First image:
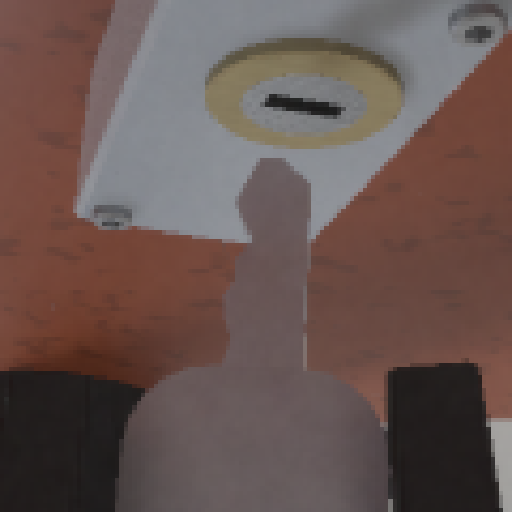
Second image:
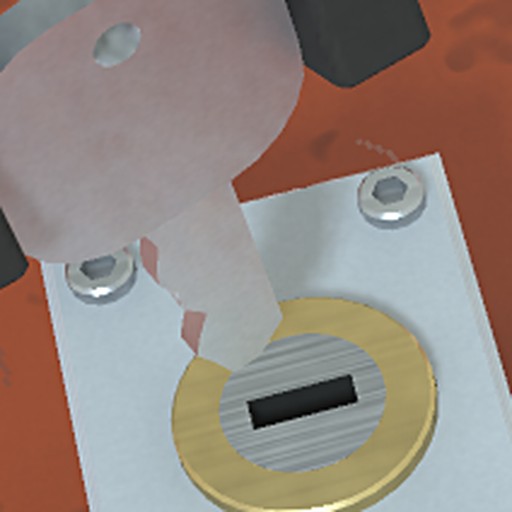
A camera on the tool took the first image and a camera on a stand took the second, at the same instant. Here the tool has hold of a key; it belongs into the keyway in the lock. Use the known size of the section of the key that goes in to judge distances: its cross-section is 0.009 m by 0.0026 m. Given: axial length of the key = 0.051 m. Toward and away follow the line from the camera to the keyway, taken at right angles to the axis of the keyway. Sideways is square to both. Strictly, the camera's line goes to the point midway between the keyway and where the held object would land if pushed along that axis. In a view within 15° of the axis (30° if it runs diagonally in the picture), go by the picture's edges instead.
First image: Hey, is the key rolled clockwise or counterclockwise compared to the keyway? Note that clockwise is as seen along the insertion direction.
Counterclockwise

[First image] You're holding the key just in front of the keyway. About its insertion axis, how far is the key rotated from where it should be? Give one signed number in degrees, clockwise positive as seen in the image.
-22°
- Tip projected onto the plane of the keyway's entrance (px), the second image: (258,408)
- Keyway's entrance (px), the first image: (303,106)
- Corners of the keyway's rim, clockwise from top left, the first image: (269,92), (346,106), (336,118), (261,105)
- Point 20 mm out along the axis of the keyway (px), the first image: (303,263)

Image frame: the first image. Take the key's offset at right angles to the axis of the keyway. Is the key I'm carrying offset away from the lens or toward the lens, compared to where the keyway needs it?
It's offset toward the lens.

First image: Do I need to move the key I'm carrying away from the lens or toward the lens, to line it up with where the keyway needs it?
I need to move it away from the lens.
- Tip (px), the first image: (272,163)
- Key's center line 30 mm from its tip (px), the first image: (257,424)

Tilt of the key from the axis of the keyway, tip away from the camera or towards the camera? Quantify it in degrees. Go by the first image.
Towards, 2°

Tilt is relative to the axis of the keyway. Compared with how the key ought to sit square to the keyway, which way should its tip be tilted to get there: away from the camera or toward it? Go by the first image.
Away from the camera
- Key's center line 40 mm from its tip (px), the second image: (123,76)
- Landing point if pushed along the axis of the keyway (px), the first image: (274,98)
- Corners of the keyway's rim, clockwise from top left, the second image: (246,401), (351,374), (358,402), (253,430)
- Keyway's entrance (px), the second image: (302,402)
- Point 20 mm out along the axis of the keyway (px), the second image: (258,270)
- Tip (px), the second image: (239,354)

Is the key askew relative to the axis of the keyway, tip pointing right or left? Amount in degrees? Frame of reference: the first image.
Right, 2°

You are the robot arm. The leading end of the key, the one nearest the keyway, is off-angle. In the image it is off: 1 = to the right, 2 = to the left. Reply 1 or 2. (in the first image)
1

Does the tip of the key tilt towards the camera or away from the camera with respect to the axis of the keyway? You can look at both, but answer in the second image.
Away
